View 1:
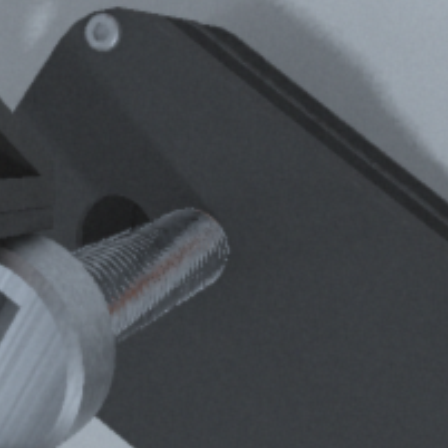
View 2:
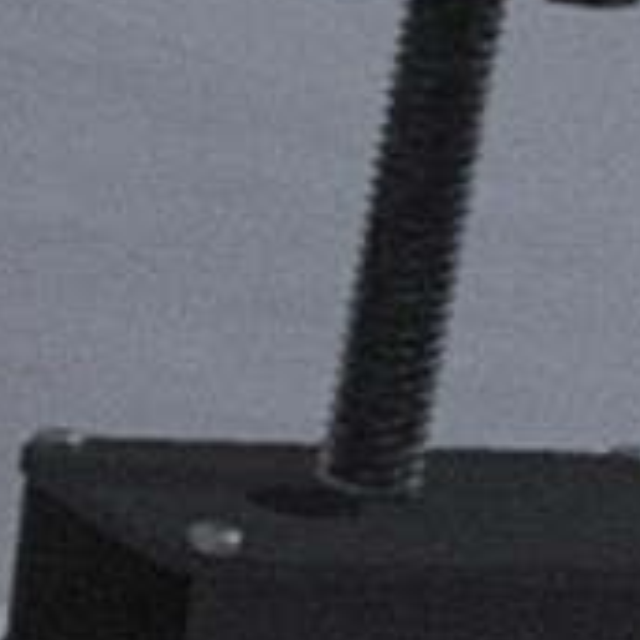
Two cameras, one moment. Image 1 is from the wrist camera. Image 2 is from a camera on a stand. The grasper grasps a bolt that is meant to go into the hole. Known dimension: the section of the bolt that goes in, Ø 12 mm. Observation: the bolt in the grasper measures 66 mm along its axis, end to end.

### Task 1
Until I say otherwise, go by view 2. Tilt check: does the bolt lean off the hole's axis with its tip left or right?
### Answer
Left
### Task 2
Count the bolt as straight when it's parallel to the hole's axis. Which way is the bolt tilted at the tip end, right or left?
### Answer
Left
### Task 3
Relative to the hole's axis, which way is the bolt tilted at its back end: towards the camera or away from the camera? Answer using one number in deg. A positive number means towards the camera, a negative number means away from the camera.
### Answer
1
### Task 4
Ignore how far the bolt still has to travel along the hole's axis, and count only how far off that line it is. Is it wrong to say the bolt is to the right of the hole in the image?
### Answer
No
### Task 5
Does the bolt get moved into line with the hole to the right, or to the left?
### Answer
left
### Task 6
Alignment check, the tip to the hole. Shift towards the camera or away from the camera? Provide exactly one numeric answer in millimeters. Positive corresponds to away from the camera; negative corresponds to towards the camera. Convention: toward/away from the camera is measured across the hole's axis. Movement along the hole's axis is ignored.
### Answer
-10.8
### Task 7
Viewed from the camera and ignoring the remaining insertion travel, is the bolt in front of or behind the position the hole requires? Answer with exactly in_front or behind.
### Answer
behind
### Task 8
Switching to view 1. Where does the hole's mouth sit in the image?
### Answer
(114, 238)
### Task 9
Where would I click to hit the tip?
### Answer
(191, 247)
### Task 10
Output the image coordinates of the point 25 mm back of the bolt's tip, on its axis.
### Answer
(128, 280)
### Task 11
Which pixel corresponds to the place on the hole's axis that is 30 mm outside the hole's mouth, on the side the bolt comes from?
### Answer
(23, 264)
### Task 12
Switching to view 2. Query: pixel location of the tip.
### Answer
(367, 486)
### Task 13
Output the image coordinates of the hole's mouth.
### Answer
(305, 503)
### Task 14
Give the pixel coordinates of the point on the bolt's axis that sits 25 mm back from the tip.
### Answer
(408, 262)
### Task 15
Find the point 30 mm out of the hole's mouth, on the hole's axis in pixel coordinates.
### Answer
(341, 225)
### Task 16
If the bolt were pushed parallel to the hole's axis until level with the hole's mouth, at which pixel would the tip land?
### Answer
(366, 490)
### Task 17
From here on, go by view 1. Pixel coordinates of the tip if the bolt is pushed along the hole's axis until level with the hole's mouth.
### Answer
(192, 247)
